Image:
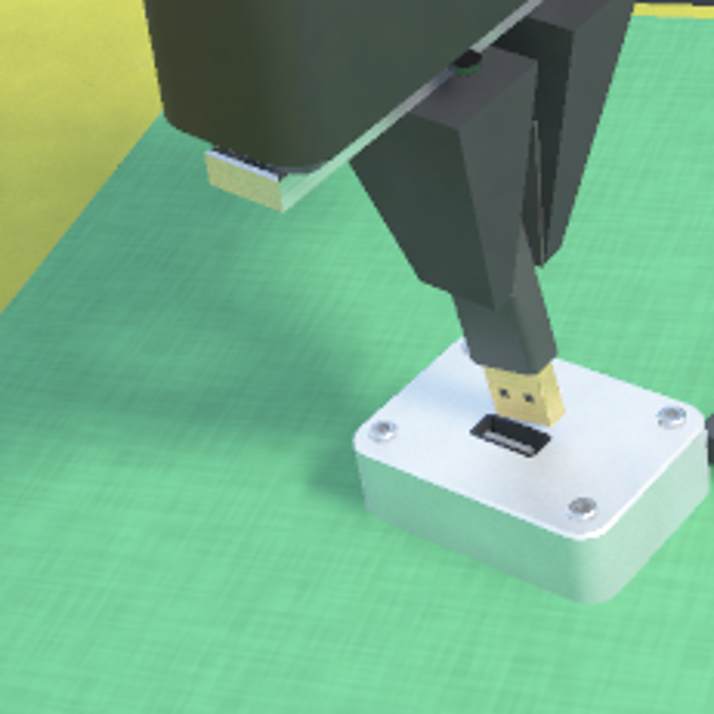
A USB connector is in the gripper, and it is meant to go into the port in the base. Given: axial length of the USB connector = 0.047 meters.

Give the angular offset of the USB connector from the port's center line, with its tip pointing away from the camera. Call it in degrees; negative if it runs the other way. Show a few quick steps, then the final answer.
If it were straight, the USB connector would be seen about 51° from end-on
It's seen about 56° from end-on
Its top leans 56 - 51 = 5° away from the camera, so its tip points toward the camera
So: -5
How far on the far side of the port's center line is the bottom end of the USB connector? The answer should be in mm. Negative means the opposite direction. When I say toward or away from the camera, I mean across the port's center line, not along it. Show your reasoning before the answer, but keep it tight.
Tip at (531, 414), port at (510, 435)
Gap along the axis ≈ 2.6 mm
Pushed straight in, it lands at (533, 426)
Its miss has a component of 5.5 px away from the camera
Scale that way ≈ 3.69 px/mm
Offset = 5.5 / 3.69 = 1.5 mm
So: 1.5
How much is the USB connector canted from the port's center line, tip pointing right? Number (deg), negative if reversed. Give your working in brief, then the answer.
Tip at (531, 414)
20 mm back along its center line: (503, 319)
If it were straight, that would be at (517, 321)
The difference has a component of 13.6 px left
At about 6.03 px/mm, that's 13.6 / 6.03 = 2.3 mm
Its top leans asin(2.3 / 20) = 7° that way, so its tip points right
So: 7
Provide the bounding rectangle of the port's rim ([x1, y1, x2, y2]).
[472, 415, 548, 455]
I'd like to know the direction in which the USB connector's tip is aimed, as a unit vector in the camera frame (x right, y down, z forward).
[0.23, 0.81, 0.54]
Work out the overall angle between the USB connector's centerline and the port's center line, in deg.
8 degrees
